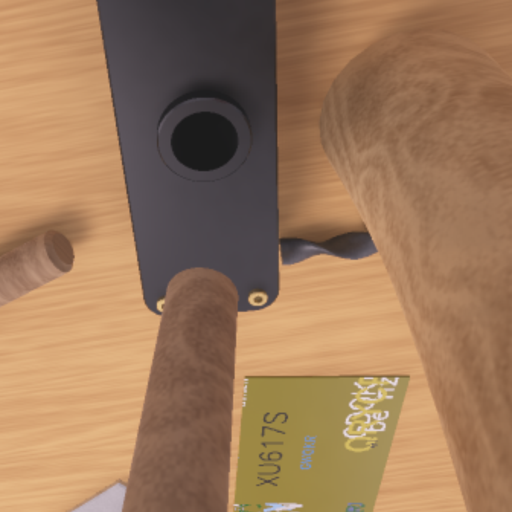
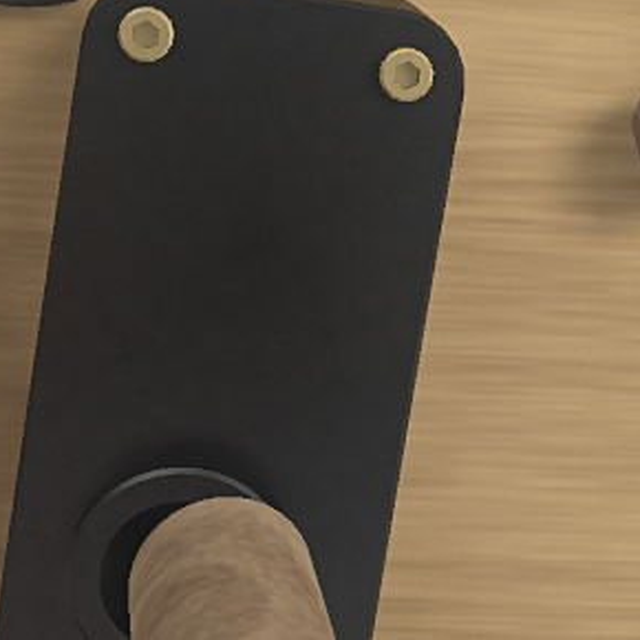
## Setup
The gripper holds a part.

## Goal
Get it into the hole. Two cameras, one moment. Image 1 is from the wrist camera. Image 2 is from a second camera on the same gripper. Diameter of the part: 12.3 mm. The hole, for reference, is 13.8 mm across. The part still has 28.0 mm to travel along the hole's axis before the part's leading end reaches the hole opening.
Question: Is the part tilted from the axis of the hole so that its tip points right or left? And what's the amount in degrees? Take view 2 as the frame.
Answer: Left, 7°
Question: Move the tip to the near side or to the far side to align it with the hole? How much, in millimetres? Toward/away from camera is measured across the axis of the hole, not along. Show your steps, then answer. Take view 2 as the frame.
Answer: View 2: tip at (219, 573), hole at (179, 578)
View 1: tip at (203, 289), hole at (204, 142)
Let g be the gap along the axis, d the offset away from view 2's camera, and s the offset to the right in view 2
s ≈ 3.0 mm
In view 2 it looks -0.6 mm out along the axis: 0.42 g + 0.91 d - 0.02 s = -0.6
In view 1 it looks 25.4 mm out along the axis: 0.48 g - 0.88 d + 0.03 s = 25.4
Solving: g = 28.0 mm, d = -13.5 mm
So: Far side, 13.5 mm
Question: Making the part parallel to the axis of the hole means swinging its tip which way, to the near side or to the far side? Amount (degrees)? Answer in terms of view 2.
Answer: Far side, 2°
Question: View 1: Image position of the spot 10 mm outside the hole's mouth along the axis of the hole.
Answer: (206, 167)
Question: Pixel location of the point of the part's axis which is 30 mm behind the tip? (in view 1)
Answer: (182, 449)
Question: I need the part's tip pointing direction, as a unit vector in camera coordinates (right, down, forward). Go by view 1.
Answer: [0.11, -0.47, 0.88]
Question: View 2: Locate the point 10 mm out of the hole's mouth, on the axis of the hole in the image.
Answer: (172, 633)
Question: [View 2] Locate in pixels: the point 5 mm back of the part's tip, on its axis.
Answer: (226, 609)
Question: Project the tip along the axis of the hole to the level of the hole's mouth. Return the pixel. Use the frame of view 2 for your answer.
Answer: (231, 430)
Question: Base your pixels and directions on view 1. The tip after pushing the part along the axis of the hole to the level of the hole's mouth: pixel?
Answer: (197, 198)
